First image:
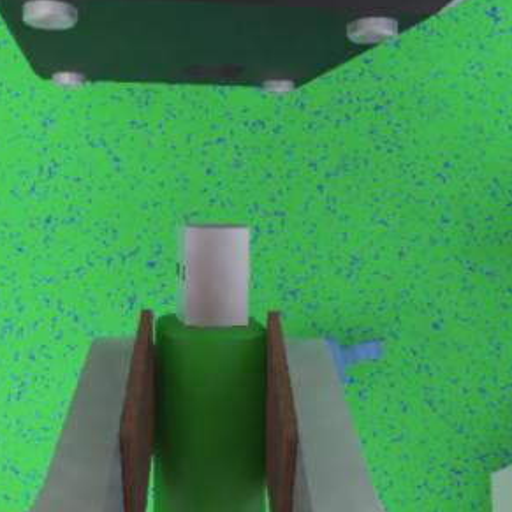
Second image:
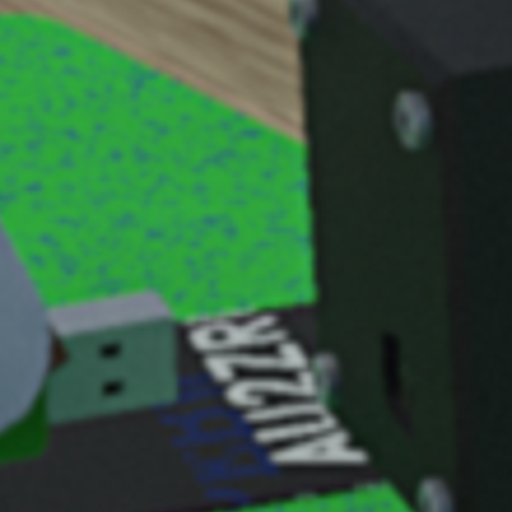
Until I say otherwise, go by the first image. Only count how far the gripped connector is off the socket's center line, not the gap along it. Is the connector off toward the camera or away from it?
toward
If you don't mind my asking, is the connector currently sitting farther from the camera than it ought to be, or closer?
closer
